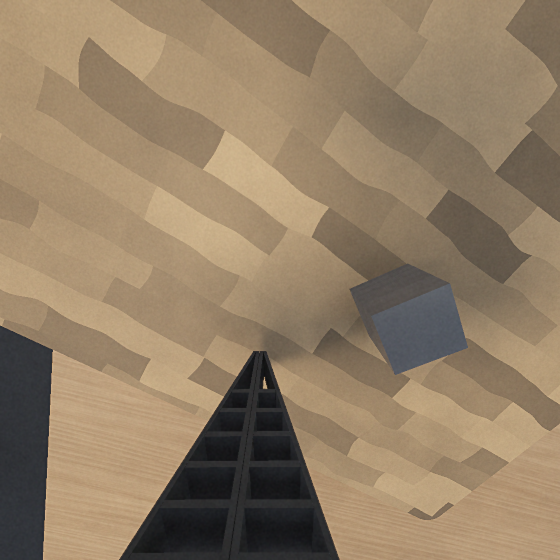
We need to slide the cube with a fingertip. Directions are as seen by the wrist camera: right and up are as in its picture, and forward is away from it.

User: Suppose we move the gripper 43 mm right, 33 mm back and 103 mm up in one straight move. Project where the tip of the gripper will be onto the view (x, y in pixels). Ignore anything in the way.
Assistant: (380, 92)

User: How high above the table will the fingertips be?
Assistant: 7 mm

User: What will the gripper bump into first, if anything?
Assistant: Nothing

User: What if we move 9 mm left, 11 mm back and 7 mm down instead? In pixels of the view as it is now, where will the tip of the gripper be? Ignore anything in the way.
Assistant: (237, 389)

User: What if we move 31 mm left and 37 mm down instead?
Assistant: (195, 440)

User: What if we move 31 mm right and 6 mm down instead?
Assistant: (325, 376)
